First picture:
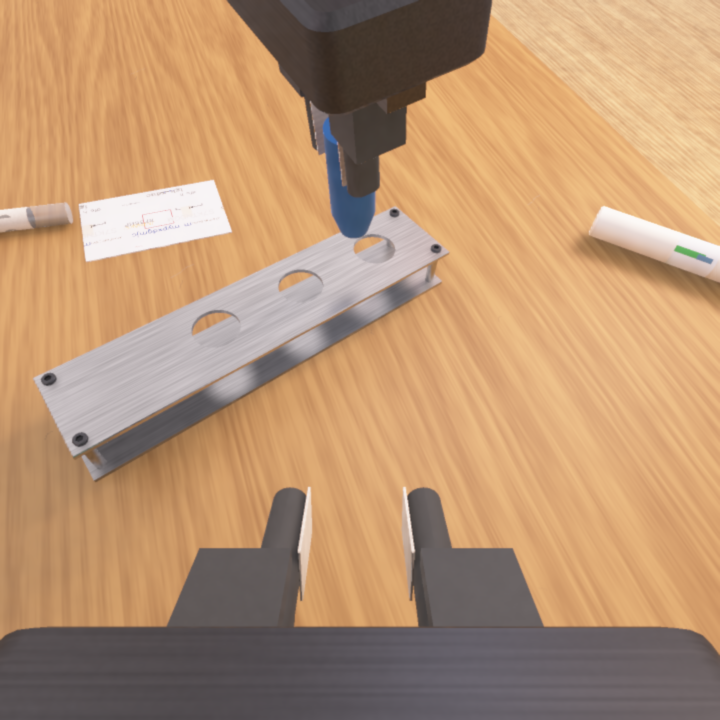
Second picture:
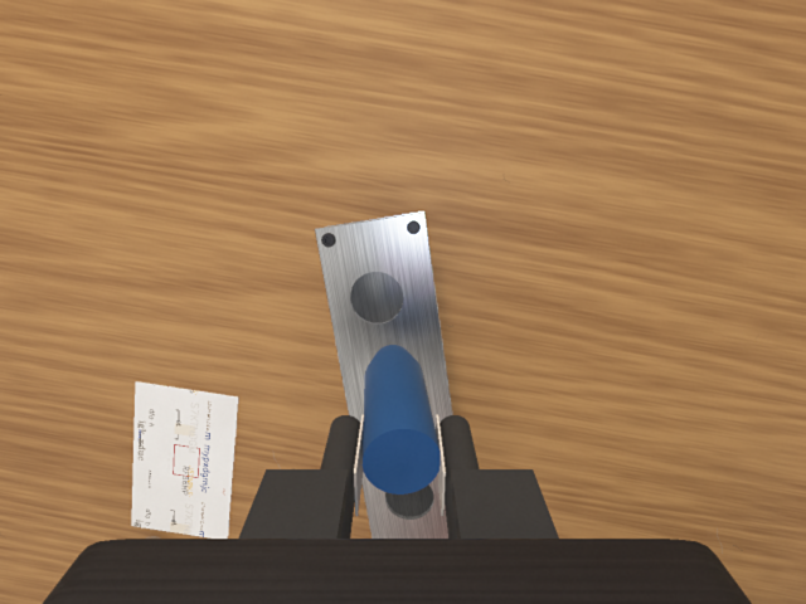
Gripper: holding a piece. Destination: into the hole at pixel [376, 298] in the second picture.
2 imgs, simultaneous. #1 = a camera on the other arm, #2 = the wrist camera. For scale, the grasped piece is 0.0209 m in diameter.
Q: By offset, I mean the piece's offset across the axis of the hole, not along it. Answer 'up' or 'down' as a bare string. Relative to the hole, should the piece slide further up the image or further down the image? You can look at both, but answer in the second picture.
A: up
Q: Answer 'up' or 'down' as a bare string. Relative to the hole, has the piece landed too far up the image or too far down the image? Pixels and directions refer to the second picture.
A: down
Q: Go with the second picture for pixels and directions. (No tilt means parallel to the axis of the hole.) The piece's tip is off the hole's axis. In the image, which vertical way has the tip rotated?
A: Up
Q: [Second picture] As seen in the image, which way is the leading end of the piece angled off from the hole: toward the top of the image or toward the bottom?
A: top
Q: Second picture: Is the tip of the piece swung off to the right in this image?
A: No.
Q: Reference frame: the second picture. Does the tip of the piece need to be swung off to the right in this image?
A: Yes.
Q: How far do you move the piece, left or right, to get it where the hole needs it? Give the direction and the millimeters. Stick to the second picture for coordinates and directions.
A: 9 mm left
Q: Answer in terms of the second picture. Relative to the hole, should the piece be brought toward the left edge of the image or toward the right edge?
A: It should be brought toward the left edge.
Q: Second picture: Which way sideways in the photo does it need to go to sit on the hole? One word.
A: left
